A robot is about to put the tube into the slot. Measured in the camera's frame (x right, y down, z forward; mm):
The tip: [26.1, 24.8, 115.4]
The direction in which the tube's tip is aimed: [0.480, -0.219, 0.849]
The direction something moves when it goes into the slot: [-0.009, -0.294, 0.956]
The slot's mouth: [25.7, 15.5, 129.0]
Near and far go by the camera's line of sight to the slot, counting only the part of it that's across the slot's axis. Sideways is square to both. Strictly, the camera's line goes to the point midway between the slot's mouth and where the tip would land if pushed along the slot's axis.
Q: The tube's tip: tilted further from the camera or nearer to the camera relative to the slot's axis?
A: Further

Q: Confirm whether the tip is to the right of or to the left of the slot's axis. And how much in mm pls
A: Left, 2.0 mm

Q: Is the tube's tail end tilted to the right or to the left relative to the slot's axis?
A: Left

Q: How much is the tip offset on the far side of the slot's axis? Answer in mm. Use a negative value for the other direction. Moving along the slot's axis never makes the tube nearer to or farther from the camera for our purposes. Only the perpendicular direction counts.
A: 4.5
